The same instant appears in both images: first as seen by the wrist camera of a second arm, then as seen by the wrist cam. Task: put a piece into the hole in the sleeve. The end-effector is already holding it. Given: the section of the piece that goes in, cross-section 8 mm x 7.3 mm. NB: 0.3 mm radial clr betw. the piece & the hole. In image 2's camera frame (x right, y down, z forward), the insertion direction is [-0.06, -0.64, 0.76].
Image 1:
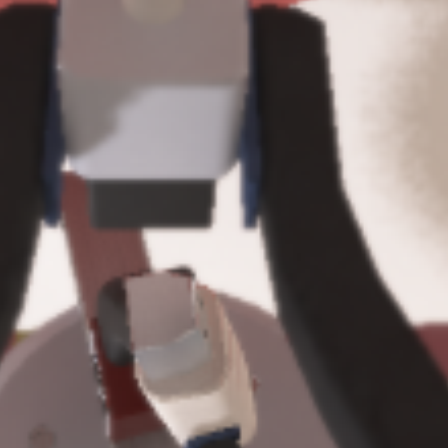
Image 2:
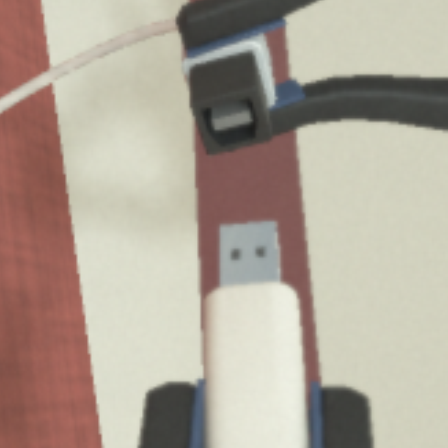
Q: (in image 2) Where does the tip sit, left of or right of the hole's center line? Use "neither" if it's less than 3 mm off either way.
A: neither

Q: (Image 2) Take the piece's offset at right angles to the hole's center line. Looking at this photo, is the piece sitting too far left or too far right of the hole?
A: It's sitting too far right.

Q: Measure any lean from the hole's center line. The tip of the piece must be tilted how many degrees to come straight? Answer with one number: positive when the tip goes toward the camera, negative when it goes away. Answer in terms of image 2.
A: -11°

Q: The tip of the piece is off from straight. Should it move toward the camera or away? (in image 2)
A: away

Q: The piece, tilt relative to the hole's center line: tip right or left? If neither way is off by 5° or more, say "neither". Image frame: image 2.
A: neither

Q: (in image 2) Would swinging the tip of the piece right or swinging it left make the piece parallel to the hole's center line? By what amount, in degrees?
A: left, 2°

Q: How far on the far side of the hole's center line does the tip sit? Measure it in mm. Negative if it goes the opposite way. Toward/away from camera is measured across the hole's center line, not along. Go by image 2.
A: +0.9

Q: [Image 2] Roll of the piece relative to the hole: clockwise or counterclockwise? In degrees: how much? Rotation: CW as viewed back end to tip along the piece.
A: clockwise, 8°

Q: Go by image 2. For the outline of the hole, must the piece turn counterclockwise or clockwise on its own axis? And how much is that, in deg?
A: counterclockwise, 8°
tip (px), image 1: [160, 307]
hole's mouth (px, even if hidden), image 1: [151, 169]
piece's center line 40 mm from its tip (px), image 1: [212, 401]
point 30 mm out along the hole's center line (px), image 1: [150, 296]
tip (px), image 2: [250, 238]
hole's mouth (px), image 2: [231, 123]
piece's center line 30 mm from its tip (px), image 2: [256, 423]
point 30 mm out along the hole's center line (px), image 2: [239, 235]
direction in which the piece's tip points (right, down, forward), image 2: [-0.03, -0.78, 0.63]
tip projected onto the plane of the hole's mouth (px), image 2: [241, 127]
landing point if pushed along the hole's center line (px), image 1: [164, 183]

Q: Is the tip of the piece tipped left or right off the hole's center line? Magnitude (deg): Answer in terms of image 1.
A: left, 10°
